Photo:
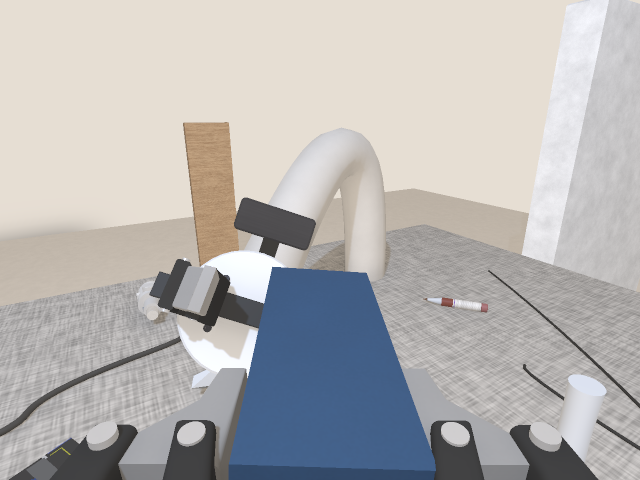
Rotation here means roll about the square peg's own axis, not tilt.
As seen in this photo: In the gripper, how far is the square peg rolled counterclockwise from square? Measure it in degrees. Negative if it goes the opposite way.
-5
